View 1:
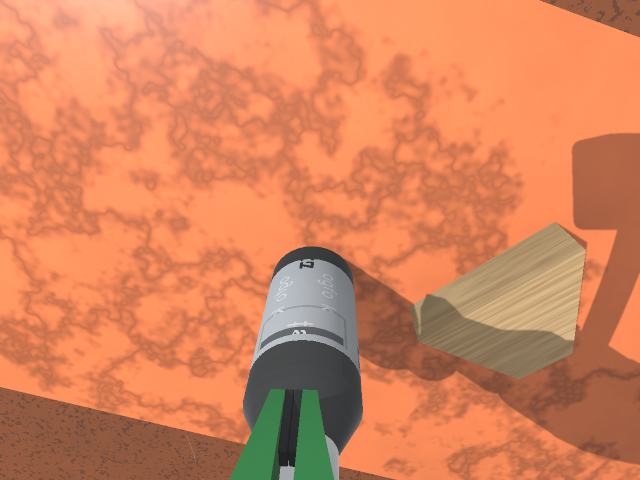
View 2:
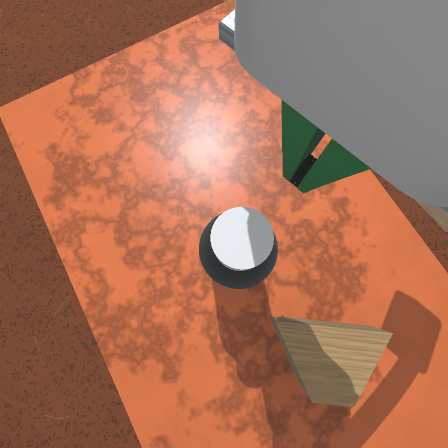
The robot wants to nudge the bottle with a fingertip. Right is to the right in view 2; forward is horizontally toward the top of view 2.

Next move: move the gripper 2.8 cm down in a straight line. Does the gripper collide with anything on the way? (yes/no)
no
